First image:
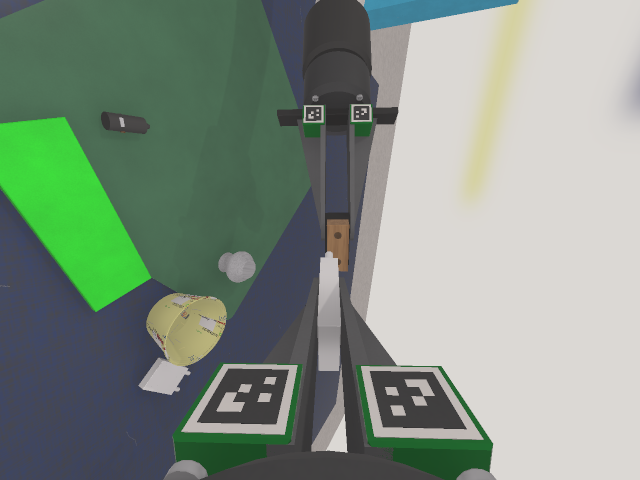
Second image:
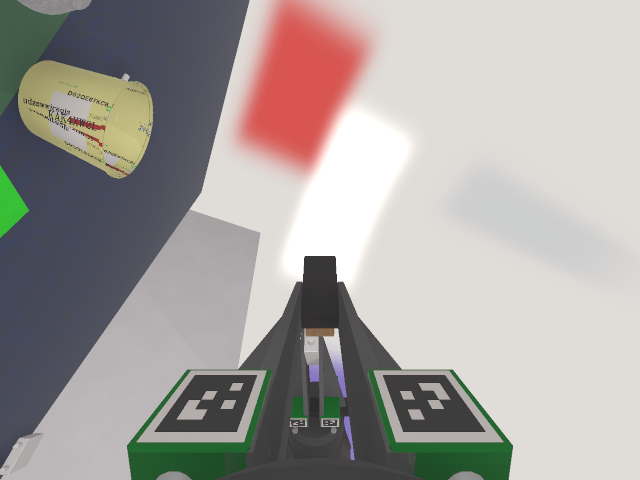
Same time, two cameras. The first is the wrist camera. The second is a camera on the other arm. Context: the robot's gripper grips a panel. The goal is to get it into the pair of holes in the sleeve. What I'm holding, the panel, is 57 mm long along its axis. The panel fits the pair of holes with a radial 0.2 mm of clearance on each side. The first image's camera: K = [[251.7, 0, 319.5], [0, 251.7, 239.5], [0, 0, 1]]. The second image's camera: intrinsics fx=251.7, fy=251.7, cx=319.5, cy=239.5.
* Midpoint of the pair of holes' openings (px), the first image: [337, 249]
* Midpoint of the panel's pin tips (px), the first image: [328, 267]
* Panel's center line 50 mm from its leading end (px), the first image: [329, 336]
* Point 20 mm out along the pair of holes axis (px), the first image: [338, 262]
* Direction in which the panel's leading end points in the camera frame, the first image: [0.03, -0.54, 0.84]
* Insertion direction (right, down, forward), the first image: [0.04, -0.39, 0.92]
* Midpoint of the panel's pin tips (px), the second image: [310, 321]
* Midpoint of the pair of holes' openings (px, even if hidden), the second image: [320, 307]
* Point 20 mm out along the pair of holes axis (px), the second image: [320, 323]
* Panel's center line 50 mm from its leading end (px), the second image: [313, 341]
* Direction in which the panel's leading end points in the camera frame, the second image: [-0.01, -0.59, -0.81]
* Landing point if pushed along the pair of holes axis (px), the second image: [310, 303]
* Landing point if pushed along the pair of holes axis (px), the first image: [329, 252]
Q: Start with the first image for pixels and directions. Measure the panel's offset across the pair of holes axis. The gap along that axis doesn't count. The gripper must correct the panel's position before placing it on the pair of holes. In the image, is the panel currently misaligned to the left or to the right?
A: To the left
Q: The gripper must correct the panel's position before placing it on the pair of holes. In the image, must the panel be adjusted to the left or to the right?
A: To the right
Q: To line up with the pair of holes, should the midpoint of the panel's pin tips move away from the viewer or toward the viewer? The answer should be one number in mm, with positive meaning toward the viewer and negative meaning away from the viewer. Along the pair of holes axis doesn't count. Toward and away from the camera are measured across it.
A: 2.2
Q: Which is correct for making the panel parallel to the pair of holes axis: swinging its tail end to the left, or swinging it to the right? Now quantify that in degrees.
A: 0°
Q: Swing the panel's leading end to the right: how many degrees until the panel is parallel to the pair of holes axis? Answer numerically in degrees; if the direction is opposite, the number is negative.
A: 0
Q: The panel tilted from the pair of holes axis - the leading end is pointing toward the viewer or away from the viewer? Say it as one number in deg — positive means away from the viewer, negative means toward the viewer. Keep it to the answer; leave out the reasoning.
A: -10
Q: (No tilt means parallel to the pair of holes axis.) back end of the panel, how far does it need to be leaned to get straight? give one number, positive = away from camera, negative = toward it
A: -10°
